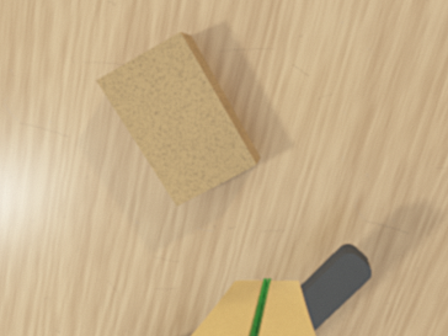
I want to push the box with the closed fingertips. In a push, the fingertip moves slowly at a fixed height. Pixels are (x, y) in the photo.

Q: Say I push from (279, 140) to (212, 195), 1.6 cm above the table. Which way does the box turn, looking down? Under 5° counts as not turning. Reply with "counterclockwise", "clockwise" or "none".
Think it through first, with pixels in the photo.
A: In the photo, it goes mostly left.
The center of mass is at (184, 121).
The push's line passes below the center of mass.
Pushing left, below the center of mass, turns it clockwise.
Answer: clockwise
